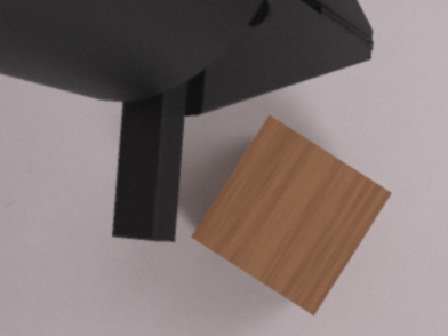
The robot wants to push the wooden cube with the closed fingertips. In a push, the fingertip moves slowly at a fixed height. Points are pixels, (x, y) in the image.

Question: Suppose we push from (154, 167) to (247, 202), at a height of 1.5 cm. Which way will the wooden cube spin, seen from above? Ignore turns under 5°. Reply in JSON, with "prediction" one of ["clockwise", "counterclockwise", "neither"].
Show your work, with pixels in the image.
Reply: In the image, it goes mostly right.
The center of mass is at (285, 215).
The push's line passes through the center of mass.
Pushing right, through the center of mass, slides it with almost no turn.
Answer: {"prediction": "neither"}
